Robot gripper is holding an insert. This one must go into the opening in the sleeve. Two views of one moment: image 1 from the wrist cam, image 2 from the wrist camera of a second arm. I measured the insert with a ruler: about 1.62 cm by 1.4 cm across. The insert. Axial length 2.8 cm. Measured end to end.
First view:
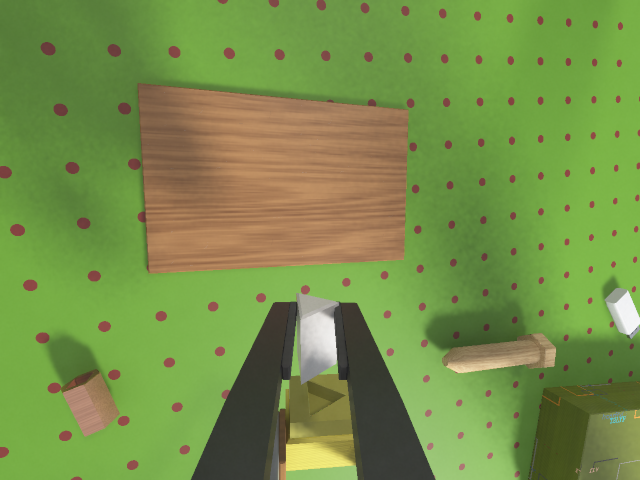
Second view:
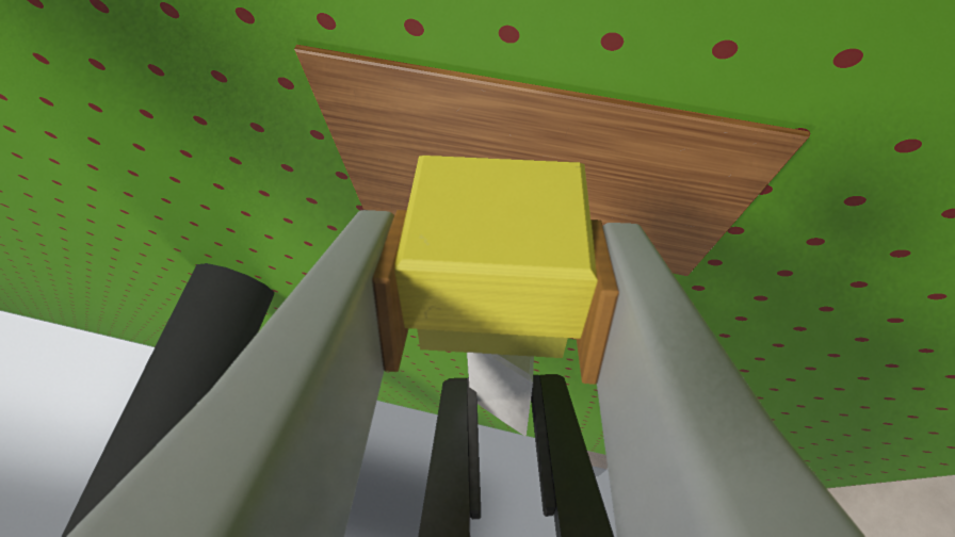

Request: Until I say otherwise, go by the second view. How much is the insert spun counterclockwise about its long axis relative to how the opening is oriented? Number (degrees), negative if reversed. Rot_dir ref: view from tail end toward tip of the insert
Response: +3
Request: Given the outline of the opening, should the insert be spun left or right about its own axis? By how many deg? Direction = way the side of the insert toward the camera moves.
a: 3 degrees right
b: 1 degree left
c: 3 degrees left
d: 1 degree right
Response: a
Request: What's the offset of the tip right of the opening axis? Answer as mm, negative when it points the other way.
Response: +4
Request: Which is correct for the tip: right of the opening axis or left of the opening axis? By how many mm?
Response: Right, 4 mm
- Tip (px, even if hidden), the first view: (311, 367)
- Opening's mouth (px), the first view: (321, 395)
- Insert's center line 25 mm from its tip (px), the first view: (311, 310)
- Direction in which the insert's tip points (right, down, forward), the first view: [-0.01, 0.93, 0.38]
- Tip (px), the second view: (511, 343)
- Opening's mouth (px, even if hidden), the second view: (493, 303)
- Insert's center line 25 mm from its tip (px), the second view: (508, 398)
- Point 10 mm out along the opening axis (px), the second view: (492, 332)
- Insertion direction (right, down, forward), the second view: [0.01, -0.64, -0.77]
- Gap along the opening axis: 14 mm
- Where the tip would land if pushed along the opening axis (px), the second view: (516, 302)
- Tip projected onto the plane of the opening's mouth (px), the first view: (310, 395)
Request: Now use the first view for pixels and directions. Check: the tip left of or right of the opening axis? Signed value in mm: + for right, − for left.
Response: -4
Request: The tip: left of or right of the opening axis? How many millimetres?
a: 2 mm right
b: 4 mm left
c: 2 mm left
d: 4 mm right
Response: b
